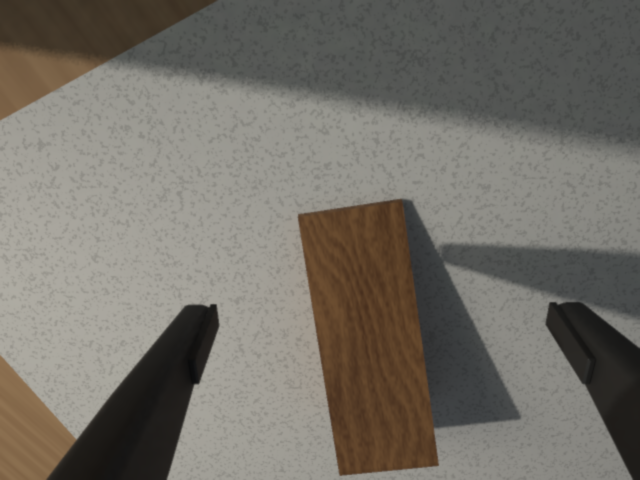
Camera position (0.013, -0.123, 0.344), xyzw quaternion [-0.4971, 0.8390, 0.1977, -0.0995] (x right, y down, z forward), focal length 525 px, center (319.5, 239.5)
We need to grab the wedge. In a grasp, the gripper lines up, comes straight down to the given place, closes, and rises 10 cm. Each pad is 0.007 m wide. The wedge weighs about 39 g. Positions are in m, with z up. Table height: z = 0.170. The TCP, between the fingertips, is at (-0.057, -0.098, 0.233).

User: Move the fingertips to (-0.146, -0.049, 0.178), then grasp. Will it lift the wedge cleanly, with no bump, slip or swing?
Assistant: No.

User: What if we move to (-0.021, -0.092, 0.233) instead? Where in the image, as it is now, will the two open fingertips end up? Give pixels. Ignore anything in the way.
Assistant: (110, 209) and (468, 204)

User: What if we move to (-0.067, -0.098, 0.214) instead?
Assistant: (250, 304) and (534, 302)

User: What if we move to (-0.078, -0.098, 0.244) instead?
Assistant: (255, 403) and (592, 403)

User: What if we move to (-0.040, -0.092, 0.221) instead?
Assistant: (171, 249) and (485, 246)
